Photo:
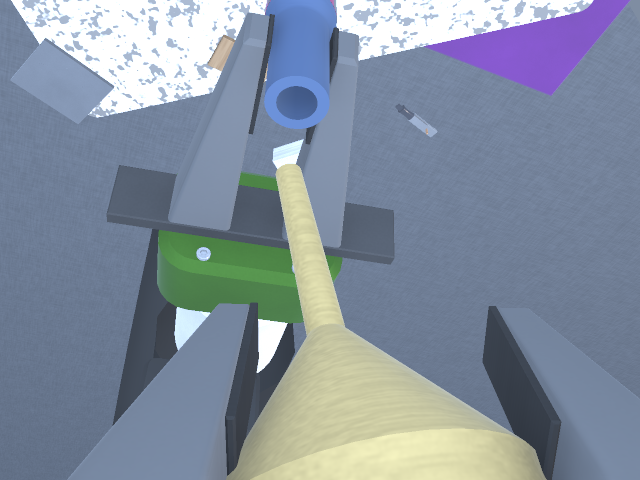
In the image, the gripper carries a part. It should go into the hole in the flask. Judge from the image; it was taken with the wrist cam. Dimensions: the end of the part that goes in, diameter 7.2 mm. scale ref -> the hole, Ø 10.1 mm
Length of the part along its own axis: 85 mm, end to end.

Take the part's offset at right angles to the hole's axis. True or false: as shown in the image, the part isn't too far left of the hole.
False
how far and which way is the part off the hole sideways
1.1 mm left
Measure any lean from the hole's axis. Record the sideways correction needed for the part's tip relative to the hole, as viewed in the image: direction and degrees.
Right, 11°
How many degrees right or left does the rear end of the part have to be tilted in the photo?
11° left.
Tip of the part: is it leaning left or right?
Left.
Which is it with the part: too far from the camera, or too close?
Too far from the camera, 1.1 mm.
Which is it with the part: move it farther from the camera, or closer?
Move it closer to the camera, 1.1 mm.
